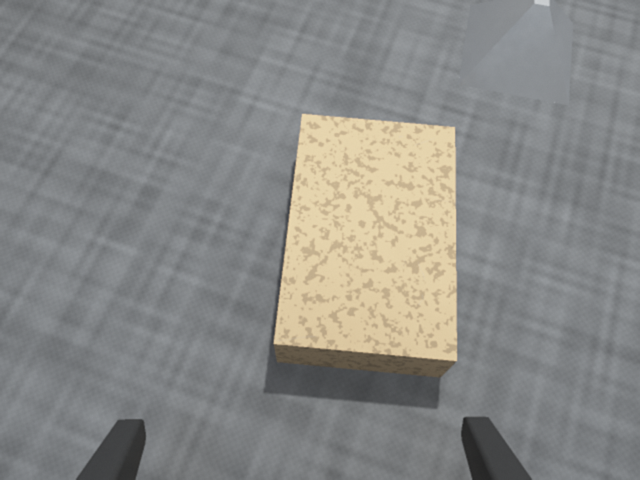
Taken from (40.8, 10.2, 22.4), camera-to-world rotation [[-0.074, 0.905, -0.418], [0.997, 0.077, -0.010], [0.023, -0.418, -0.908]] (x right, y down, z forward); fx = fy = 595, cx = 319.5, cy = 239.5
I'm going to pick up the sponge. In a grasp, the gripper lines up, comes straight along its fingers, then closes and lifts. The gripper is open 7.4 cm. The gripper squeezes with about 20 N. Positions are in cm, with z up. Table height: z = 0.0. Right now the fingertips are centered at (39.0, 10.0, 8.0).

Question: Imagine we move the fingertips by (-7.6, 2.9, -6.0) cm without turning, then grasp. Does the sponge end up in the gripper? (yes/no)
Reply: no

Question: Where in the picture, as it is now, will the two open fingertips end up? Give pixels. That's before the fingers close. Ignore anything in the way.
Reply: (300, 246) and (496, 246)

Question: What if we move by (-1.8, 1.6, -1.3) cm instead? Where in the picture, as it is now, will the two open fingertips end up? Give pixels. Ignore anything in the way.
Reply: (232, 369) and (509, 368)

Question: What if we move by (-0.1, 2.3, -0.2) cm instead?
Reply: (243, 433) and (554, 430)

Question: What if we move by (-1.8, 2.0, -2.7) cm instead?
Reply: (251, 379) and (508, 378)
